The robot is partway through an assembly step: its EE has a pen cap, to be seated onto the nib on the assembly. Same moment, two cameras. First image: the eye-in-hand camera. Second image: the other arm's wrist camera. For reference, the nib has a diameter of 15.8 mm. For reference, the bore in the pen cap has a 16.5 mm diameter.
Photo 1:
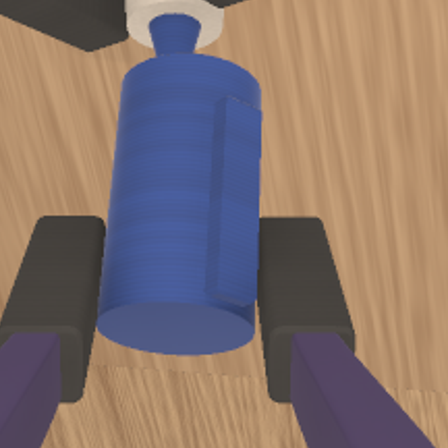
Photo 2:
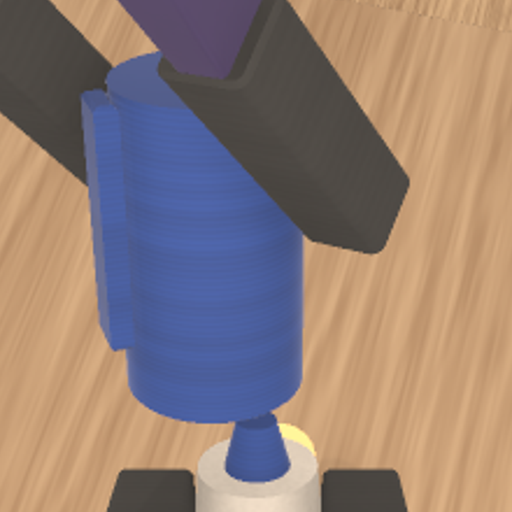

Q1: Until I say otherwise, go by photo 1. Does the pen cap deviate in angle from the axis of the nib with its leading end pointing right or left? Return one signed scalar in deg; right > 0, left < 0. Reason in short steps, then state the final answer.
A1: Leading end at (191, 90)
30 mm back along its center line: (177, 294)
If it were straight, that would be at (190, 298)
The difference has a component of 12.5 px left
At about 7.94 px/mm, that's 12.5 / 7.94 = 1.6 mm
Its tail end leans asin(1.6 / 30) = 3° that way, so its leading end points right
So: 3
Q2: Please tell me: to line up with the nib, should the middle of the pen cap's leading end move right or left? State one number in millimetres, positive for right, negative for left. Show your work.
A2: Leading end at (191, 90), nib at (174, 63)
Gap along the axis ≈ 6.7 mm
Pushed straight on, it lands at (191, 48)
Its miss has a component of 17.4 px right
Scale that way ≈ 6.95 px/mm
Offset = 17.4 / 6.95 = 2.5 mm
So: -2.5
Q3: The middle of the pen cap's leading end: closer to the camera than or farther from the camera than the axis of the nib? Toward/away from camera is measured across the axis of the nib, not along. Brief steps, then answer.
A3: Photo 1: leading end at (191, 90), nib at (174, 63)
Photo 2: leading end at (215, 376), nib at (256, 419)
Let g be the gap along the axis, d the offset away from photo 1's camera, and s the offset to the right in photo 1
s ≈ 2.5 mm
In photo 1 it looks 3.8 mm out along the axis: 0.87 g + 0.5 d = 3.8
In photo 2 it looks -4.5 mm across the axis (right is positive): 0.59 d - 0.81 s = -4.5
Solving: g = 6.8 mm, d = -4.2 mm
So: closer
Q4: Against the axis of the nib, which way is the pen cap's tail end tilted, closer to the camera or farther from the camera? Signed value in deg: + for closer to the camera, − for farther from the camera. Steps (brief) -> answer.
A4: If it were straight, the pen cap would be seen about 62° from end-on
It's seen about 59° from end-on
Its tail end leans 62 - 59 = 3° closer to the camera, so its leading end points farther from the camera
So: 3
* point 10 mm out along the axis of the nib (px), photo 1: (173, 124)
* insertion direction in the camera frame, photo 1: [-0.01, -0.88, 0.47]
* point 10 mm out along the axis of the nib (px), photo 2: (254, 342)
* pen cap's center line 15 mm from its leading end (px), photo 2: (211, 256)
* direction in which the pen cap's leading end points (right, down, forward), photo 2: [0.00, 0.86, 0.50]
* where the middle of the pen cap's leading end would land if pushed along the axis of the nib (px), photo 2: (217, 428)
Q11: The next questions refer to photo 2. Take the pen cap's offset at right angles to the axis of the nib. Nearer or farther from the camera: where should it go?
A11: farther
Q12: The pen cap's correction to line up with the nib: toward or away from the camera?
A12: Away
